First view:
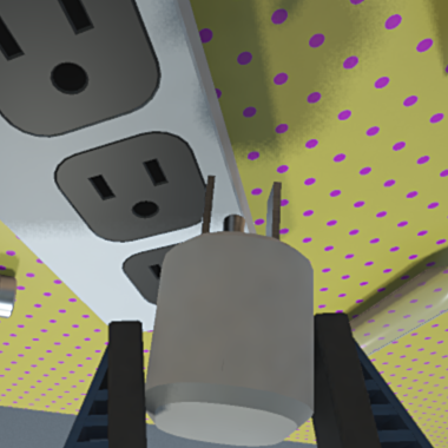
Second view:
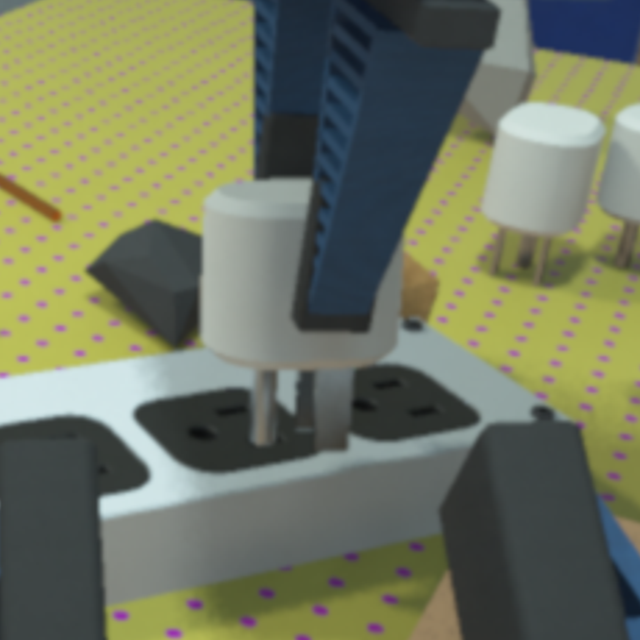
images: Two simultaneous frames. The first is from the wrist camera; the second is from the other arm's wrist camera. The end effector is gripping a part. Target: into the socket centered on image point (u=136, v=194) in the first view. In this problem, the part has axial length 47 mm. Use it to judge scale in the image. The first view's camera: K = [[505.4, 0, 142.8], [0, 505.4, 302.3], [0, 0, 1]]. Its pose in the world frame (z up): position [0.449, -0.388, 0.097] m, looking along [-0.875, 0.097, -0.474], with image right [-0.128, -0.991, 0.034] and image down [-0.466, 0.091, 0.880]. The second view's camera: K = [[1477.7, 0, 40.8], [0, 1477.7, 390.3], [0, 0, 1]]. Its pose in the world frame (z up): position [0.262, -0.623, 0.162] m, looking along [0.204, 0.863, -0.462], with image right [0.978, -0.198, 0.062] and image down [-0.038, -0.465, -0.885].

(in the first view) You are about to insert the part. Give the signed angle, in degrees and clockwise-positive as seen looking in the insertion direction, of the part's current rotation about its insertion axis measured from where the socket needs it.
+19°
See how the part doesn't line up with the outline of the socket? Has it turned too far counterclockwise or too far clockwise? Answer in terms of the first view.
clockwise
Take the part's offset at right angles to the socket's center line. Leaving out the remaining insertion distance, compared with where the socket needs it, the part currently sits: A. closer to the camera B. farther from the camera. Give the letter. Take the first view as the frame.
A
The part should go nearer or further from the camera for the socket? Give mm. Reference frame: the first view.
Further, 5 mm.
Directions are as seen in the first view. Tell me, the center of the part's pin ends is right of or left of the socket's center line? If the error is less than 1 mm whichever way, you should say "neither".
right
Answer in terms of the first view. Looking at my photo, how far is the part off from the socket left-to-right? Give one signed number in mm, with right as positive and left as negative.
+22 mm
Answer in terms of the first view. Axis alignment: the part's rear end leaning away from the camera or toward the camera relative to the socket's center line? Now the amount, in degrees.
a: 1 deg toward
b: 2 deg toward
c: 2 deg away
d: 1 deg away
c
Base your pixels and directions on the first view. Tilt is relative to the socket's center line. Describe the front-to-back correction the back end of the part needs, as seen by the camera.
Leaning toward the camera
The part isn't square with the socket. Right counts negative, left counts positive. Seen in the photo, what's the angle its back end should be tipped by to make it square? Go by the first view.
-10°
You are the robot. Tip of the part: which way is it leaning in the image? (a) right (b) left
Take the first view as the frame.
a
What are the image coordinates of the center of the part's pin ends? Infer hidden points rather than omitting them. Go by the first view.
(238, 202)
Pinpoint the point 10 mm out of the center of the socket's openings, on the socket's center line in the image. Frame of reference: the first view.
(138, 230)
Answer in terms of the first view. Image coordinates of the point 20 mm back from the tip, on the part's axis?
(231, 287)
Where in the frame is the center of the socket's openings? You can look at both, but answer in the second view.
(227, 428)
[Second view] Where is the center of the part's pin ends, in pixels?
(293, 441)
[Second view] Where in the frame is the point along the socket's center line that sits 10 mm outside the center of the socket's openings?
(233, 383)
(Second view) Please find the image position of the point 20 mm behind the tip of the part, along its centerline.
(298, 337)
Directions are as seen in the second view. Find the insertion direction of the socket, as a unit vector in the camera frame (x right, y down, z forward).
[-0.06, 0.88, 0.46]
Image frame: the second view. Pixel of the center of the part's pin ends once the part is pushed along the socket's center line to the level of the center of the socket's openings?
(286, 483)
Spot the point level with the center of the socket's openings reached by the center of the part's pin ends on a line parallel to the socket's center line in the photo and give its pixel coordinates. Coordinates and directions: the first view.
(233, 169)
